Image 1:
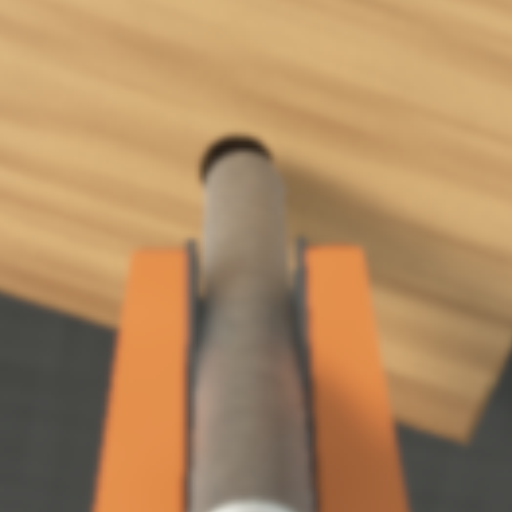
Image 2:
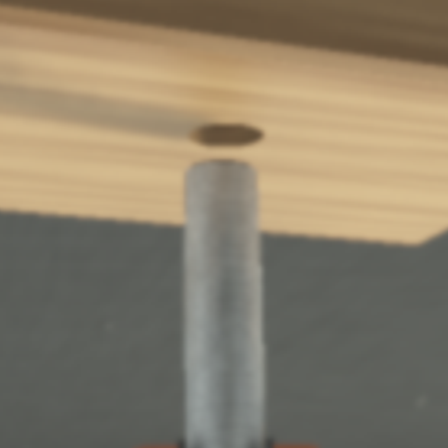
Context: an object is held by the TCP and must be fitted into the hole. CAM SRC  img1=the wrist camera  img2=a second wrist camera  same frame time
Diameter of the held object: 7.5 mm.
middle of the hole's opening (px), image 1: (238, 171)
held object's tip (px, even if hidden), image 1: (244, 187)
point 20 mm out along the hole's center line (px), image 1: (238, 241)
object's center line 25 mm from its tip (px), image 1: (246, 283)
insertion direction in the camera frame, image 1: [0.00, -0.28, 0.96]
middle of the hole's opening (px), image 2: (226, 136)
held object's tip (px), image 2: (221, 169)
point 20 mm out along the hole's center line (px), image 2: (229, 330)
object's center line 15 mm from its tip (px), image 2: (223, 316)
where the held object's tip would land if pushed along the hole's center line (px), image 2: (220, 134)
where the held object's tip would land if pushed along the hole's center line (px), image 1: (243, 176)
